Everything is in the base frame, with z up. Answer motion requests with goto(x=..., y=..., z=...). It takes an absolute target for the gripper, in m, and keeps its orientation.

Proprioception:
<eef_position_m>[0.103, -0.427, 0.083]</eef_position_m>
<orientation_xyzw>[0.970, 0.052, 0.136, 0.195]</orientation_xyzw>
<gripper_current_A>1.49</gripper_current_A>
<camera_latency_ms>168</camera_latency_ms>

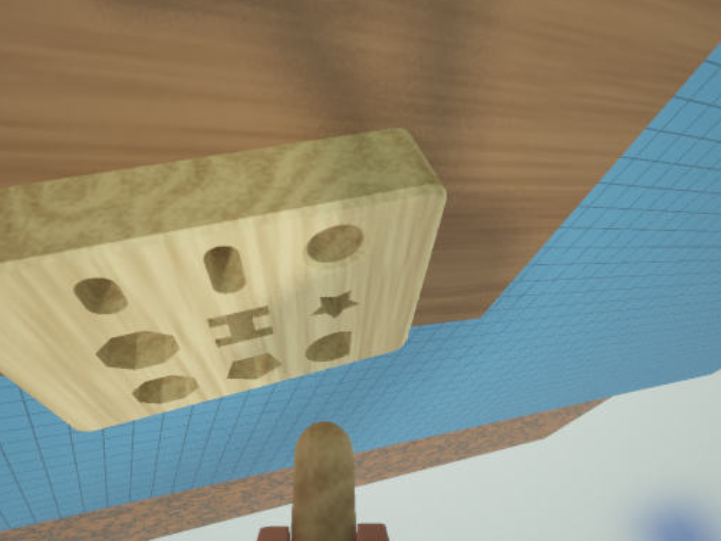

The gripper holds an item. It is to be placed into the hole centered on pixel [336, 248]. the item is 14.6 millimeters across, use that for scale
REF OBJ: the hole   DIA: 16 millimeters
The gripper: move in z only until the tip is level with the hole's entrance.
goto(x=0.103, y=-0.427, z=0.050)
